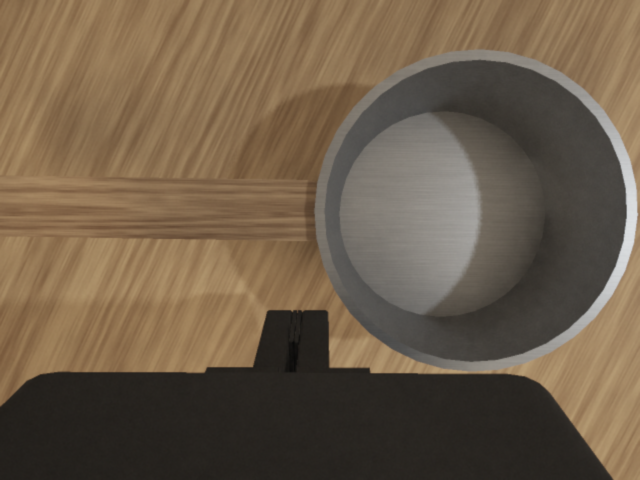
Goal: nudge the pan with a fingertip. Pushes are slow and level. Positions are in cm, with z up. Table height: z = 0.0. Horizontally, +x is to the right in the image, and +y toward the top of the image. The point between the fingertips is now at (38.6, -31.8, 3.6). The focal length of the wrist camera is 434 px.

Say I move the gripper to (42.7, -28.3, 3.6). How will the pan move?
It slides along with almost no turn.

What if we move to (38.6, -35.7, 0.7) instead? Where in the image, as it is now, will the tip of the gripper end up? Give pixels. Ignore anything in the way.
(302, 402)

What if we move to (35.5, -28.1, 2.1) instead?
(224, 234)

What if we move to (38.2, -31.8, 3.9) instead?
(287, 334)

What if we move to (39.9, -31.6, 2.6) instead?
(330, 322)

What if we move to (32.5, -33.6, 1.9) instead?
(157, 364)

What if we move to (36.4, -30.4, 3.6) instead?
(239, 295)
